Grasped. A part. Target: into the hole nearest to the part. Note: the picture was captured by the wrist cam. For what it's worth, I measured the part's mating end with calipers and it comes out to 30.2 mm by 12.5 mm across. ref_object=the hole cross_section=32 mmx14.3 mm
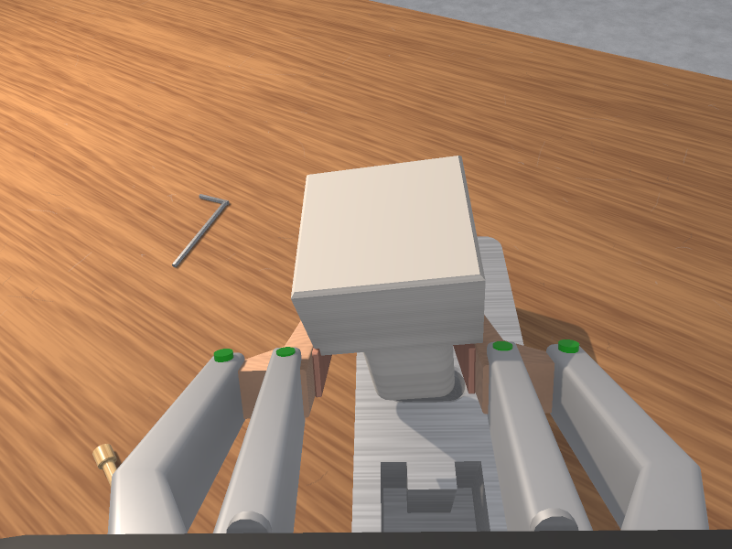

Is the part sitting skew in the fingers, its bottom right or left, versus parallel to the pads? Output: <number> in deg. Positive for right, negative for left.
6
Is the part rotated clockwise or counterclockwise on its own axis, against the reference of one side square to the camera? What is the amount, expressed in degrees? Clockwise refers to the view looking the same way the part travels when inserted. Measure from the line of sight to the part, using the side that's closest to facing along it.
Clockwise, 6°
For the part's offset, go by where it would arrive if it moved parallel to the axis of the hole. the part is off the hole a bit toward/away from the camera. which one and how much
toward, 6 mm
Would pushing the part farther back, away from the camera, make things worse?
No
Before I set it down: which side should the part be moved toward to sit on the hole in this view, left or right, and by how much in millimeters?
Right, 4 millimeters
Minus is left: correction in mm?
4 mm
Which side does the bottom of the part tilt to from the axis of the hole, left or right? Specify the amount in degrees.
Right, 6°
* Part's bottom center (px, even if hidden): [414, 384]
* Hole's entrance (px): [425, 383]
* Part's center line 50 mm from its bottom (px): [400, 308]
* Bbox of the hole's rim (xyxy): [385, 366, 465, 400]
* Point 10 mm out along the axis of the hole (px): [425, 371]
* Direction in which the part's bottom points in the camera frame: [0.16, 0.63, 0.76]
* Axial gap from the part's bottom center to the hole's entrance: 9 mm
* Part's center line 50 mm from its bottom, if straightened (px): [417, 307]
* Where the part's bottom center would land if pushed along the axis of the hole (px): [414, 395]
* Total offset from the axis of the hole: 7 mm
